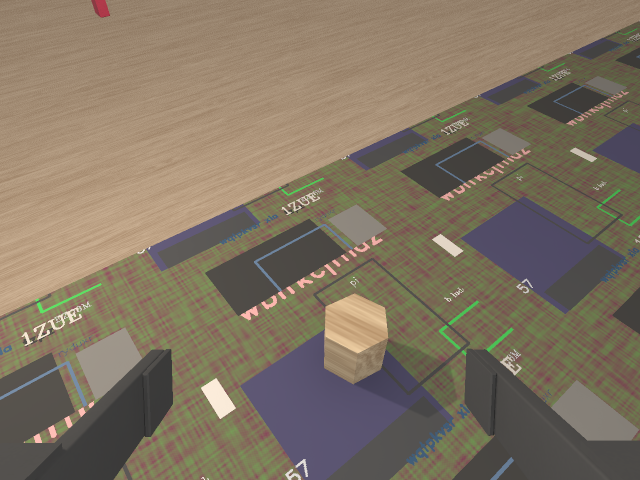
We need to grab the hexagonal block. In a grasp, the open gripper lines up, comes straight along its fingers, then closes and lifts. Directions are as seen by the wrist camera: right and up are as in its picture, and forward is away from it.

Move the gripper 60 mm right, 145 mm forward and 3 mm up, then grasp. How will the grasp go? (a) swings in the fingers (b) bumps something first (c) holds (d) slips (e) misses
b

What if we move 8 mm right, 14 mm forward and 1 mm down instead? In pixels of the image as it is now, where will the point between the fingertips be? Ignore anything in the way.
[339, 367]

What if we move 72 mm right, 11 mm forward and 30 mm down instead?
[510, 447]
